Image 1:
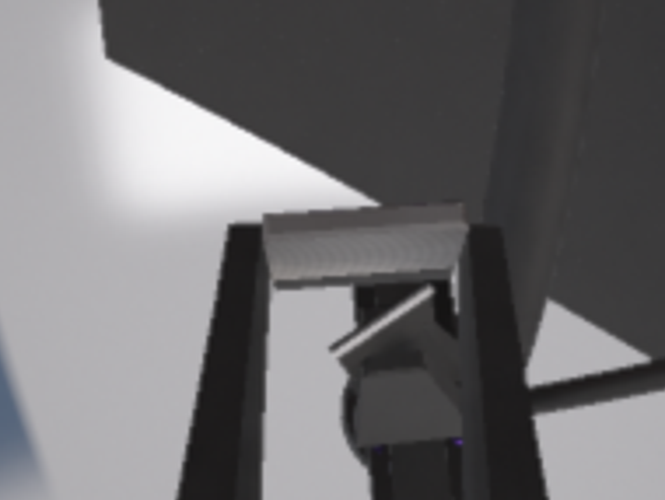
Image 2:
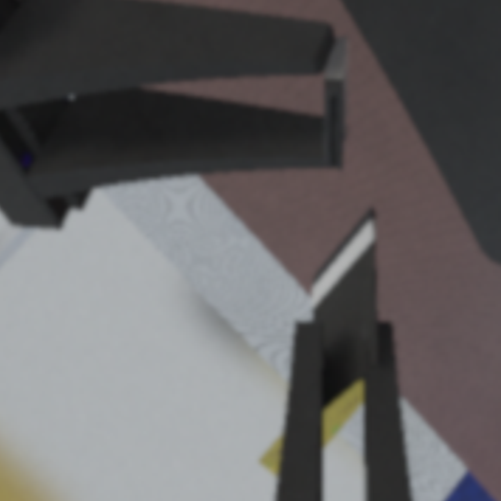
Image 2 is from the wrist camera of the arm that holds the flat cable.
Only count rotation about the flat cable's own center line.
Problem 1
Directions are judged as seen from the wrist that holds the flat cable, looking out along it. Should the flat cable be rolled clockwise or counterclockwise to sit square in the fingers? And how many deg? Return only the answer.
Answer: 29 degrees counterclockwise

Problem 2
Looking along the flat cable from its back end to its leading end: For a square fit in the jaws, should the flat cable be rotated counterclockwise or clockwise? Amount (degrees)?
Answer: 29 degrees counterclockwise
